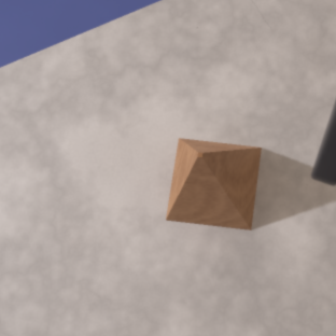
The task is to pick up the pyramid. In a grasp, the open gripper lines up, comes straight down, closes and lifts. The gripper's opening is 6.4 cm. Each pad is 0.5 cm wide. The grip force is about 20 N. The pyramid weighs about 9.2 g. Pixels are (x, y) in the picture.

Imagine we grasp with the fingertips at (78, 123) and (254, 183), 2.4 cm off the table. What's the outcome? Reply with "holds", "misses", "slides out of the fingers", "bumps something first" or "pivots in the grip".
holds
